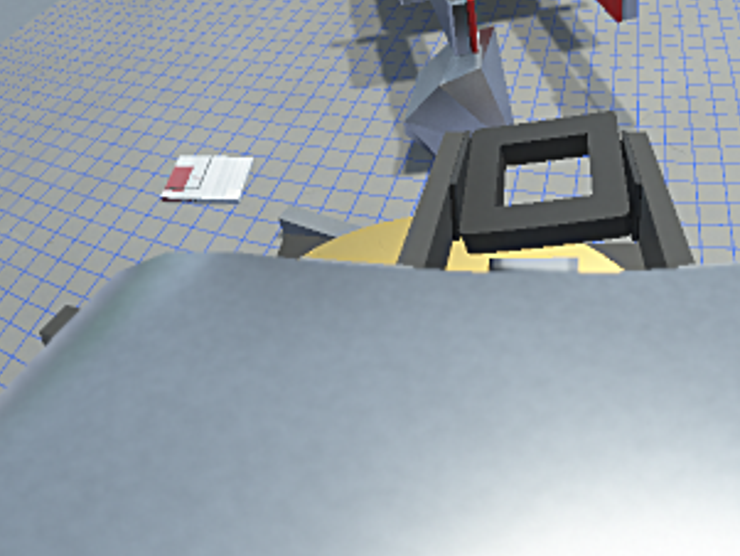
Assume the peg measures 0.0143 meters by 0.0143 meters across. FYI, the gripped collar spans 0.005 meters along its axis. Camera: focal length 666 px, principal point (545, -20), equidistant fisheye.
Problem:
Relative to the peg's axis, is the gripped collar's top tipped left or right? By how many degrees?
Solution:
left, 10°
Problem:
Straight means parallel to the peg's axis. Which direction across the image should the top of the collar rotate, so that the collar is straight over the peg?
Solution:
Right
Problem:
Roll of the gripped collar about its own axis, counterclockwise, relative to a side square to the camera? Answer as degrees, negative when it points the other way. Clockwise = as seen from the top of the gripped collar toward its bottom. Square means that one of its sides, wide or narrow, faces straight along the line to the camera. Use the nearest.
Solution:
-9
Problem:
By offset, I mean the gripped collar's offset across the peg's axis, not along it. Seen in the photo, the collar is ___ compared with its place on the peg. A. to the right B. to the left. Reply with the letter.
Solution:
A
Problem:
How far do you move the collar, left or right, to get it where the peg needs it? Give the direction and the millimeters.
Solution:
2.4 mm left
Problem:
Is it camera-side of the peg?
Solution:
No.
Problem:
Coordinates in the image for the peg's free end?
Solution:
(533, 292)
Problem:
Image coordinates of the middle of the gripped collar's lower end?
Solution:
(548, 191)
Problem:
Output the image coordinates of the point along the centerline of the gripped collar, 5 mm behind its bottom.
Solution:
(543, 168)
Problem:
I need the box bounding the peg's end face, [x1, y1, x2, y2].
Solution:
[484, 257, 583, 329]
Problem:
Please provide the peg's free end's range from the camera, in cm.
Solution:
10.5 cm
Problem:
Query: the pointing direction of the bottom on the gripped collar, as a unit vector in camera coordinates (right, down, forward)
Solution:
[0.17, 0.89, 0.43]
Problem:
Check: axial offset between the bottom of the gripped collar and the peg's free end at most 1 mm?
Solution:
no
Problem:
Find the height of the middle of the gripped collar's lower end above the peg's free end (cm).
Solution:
0.76 cm
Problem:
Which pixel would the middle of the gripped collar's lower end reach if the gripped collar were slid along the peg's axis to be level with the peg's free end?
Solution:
(548, 223)
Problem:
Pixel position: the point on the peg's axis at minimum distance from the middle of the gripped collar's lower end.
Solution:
(533, 260)
